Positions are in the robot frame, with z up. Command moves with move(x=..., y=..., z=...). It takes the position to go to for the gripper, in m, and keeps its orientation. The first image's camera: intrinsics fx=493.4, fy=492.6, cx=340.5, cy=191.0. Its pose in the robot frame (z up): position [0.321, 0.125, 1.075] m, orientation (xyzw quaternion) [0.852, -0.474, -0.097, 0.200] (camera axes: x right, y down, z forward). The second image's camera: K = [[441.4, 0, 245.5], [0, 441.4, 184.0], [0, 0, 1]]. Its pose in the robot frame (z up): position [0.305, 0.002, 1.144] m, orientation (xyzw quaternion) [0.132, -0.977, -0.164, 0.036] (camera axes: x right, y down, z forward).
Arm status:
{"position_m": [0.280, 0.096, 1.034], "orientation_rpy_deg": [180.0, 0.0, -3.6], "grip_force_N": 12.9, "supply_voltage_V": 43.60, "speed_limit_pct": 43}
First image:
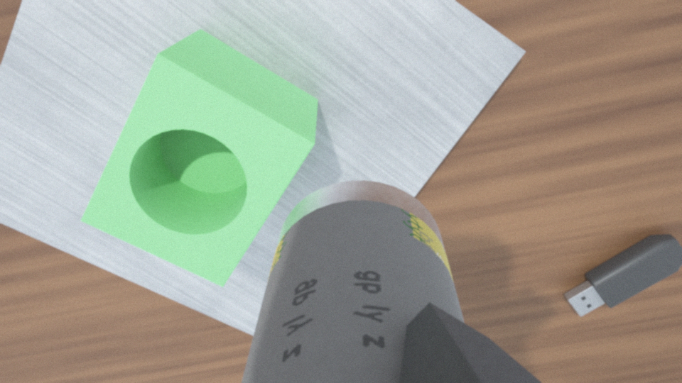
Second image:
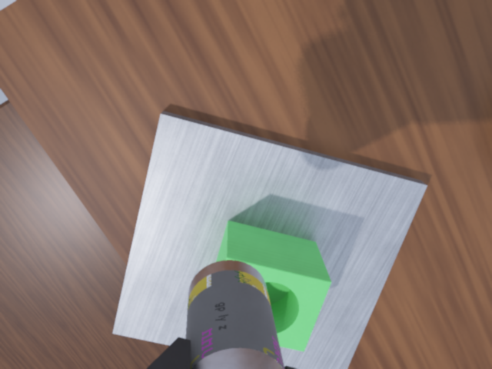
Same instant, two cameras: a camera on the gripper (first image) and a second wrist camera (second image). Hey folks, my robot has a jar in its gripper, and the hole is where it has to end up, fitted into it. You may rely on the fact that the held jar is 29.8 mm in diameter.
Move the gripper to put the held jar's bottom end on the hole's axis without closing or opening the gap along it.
move(x=0.250, y=0.129, z=1.034)
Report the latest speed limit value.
43%
